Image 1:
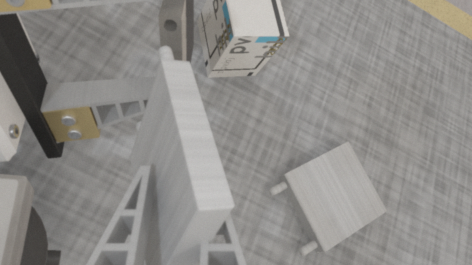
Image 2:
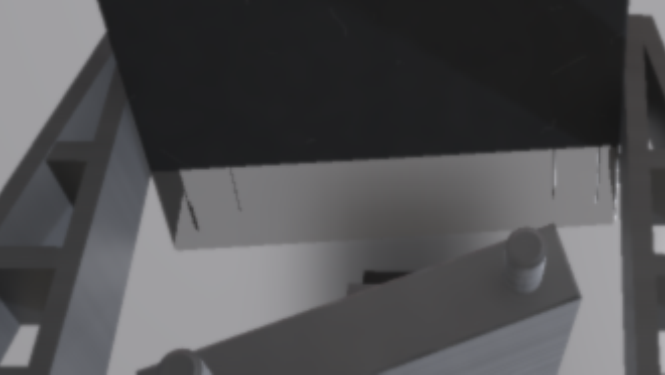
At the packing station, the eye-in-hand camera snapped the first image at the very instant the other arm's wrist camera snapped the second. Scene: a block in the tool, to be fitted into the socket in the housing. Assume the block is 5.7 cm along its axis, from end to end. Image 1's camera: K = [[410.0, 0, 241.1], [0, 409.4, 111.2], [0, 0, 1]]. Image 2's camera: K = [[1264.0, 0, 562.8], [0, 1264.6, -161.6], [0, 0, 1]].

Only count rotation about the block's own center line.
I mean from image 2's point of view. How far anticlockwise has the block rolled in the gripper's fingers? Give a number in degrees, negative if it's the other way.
+20
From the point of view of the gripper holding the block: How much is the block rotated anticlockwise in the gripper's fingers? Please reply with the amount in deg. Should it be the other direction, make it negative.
-20
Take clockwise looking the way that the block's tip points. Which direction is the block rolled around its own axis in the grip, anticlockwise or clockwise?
clockwise
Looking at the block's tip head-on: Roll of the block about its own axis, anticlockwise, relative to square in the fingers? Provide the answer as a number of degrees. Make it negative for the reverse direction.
+20
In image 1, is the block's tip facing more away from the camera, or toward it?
away
